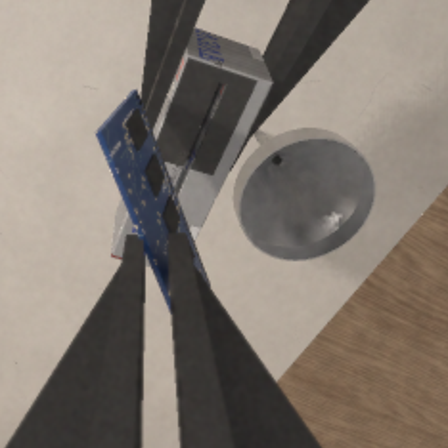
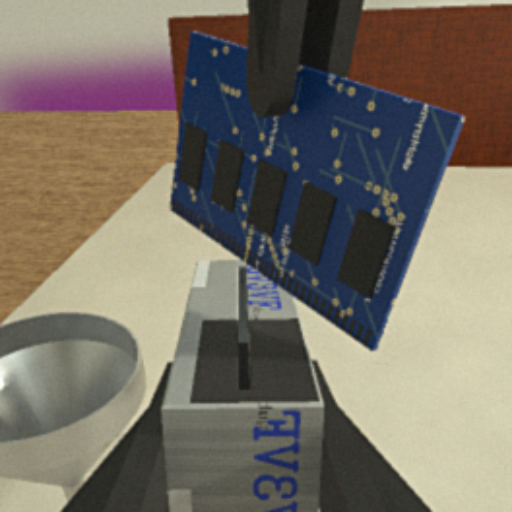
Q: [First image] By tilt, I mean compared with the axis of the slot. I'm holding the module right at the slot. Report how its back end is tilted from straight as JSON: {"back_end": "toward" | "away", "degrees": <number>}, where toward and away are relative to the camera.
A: {"back_end": "toward", "degrees": 12}
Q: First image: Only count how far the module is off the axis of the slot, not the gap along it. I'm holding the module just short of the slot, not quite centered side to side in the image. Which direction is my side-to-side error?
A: Leftward.
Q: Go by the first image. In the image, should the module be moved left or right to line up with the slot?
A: Right
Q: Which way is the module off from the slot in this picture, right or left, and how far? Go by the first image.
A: Left, 2.8 mm
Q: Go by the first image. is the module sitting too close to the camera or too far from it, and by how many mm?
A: too close to the camera, 1.3 mm
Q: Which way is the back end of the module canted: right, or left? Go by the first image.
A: It's canted left.
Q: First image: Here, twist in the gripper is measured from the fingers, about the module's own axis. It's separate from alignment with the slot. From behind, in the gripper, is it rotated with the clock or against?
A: against
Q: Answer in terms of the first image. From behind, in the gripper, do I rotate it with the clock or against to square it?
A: with
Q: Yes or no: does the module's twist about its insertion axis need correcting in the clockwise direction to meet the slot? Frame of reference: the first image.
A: Yes
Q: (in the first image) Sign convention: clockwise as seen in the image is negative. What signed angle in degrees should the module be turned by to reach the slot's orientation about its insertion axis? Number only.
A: -40
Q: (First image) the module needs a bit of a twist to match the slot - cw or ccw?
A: cw
